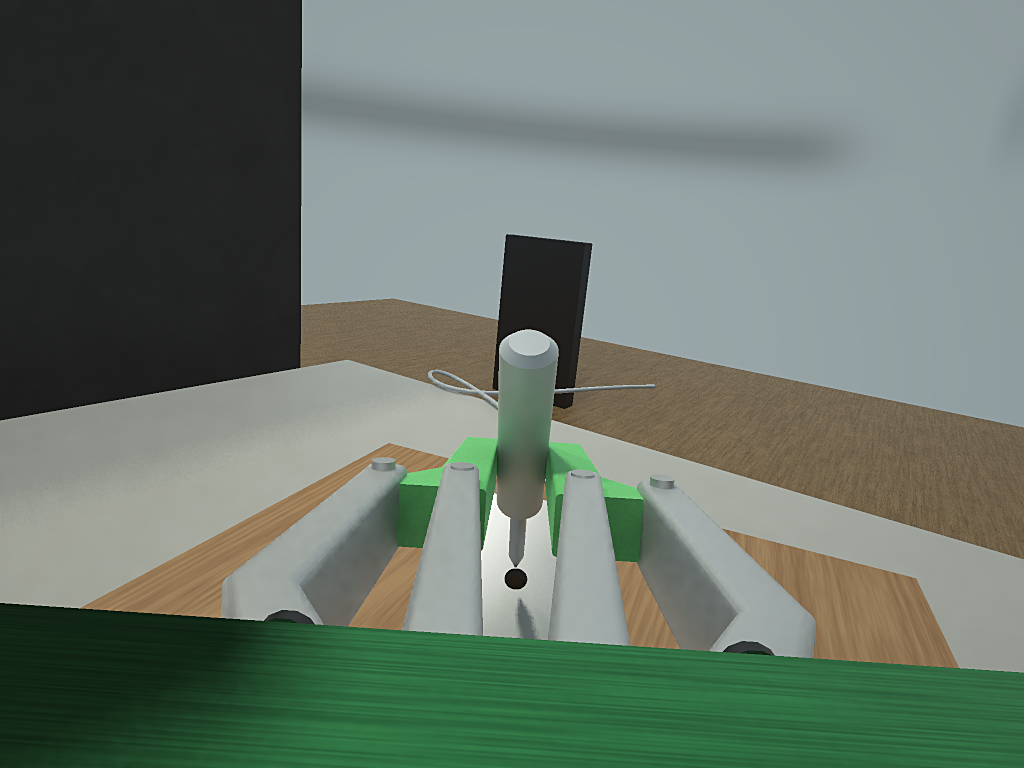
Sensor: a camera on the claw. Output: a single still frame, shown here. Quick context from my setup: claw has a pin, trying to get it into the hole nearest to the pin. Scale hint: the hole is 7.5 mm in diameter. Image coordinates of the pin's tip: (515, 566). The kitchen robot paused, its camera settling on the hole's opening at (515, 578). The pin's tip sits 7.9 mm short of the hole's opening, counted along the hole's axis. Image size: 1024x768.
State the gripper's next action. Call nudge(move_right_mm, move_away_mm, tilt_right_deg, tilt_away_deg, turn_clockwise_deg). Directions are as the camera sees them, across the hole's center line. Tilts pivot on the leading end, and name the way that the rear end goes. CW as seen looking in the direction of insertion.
nudge(0.4, 0.1, 0, 0, 0)
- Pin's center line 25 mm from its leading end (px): (518, 521)
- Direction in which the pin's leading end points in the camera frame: [-0.03, 0.74, 0.67]
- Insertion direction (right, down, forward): [-0.03, 0.74, 0.67]
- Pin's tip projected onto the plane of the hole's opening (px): (514, 579)
